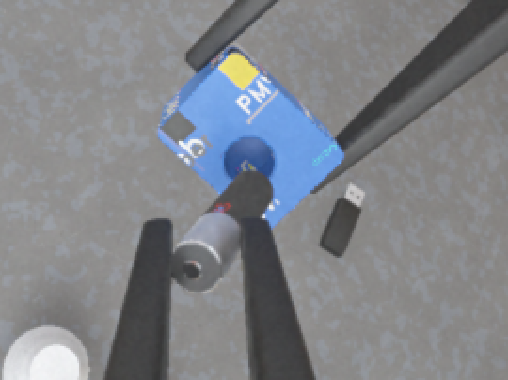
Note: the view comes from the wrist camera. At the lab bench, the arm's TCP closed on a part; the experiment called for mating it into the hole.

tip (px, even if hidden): (252, 190)
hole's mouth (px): (249, 163)
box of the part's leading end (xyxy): [232, 170, 273, 210]
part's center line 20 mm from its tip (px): (230, 220)
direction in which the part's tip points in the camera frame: [0.33, -0.20, 0.92]
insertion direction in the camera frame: [0.02, -0.21, 0.98]
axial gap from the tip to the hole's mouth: 9 mm
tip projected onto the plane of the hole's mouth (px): (250, 179)
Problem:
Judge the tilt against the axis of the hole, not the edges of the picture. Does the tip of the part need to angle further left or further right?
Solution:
Further left
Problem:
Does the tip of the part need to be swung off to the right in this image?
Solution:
No.
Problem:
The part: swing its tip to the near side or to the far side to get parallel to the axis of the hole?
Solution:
near side
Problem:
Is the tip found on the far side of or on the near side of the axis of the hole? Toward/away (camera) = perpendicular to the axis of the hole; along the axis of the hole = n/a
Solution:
far side
